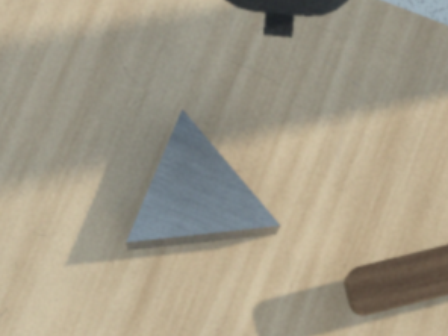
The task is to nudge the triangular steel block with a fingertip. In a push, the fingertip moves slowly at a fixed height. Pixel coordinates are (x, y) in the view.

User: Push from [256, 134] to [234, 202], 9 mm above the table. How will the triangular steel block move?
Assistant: It slides, and turns clockwise by about 40° (seen from above).
